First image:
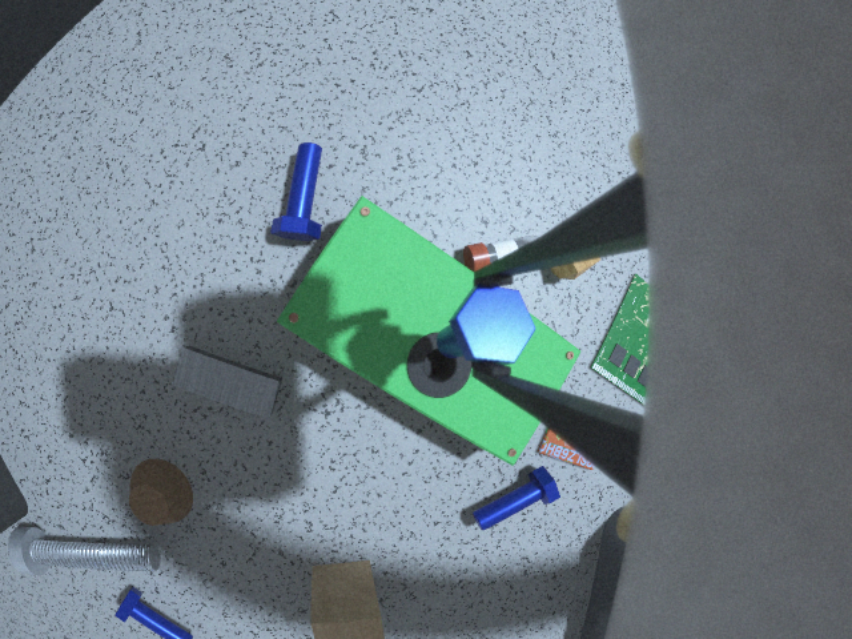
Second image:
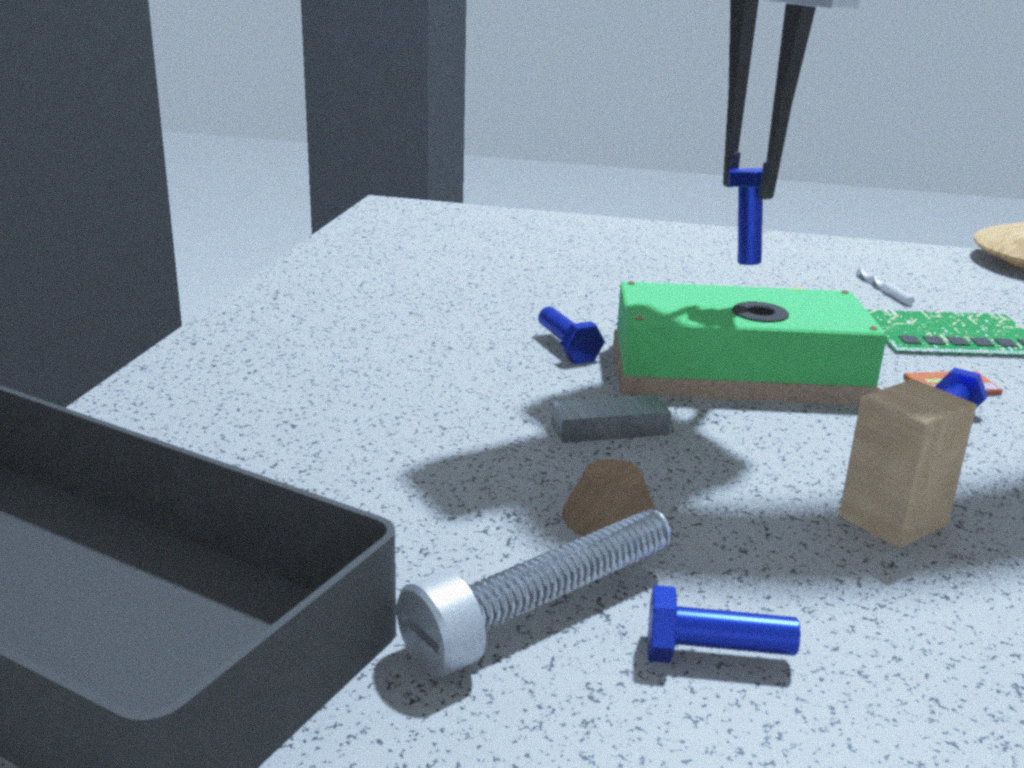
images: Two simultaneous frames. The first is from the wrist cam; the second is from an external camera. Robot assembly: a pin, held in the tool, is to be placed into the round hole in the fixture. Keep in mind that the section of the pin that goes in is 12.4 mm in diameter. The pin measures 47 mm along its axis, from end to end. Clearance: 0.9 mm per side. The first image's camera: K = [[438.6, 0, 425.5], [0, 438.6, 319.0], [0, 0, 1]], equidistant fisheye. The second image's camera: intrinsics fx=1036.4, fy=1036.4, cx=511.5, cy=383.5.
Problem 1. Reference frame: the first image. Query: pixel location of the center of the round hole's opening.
[440, 365]
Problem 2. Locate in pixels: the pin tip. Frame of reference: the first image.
[451, 342]
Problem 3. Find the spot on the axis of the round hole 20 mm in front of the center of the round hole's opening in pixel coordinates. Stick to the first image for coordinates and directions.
[452, 370]
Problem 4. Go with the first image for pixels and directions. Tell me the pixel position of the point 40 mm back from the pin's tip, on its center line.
[488, 326]
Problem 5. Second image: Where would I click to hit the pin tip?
[749, 263]
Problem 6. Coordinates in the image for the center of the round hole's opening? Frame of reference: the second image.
[760, 310]
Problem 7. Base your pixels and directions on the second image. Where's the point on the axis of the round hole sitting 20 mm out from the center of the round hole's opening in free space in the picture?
[765, 272]
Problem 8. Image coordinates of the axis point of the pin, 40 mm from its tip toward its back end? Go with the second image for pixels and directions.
[750, 184]
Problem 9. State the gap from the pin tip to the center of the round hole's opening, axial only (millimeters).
21.7 mm
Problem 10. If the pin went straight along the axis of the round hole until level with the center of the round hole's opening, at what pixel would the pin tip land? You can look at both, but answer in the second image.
[744, 303]
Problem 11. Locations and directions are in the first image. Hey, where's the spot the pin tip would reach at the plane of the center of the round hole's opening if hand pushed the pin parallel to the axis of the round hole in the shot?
[438, 339]
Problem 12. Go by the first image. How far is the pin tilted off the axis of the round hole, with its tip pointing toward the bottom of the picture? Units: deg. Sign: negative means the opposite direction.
10
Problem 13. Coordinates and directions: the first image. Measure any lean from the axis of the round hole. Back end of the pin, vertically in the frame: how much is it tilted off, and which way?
10°, up
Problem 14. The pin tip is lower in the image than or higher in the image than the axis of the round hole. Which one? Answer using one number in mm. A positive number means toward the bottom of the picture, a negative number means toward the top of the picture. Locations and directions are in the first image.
-11.3
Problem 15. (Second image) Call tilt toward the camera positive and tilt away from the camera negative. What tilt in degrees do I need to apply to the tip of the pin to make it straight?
-7°
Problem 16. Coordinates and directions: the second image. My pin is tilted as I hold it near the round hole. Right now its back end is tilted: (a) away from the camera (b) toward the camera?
a
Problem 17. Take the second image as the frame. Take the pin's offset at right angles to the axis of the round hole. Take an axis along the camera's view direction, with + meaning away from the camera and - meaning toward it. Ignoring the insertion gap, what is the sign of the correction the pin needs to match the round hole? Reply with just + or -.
-
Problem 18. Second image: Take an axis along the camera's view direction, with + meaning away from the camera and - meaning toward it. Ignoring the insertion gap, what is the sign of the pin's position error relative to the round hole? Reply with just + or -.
+
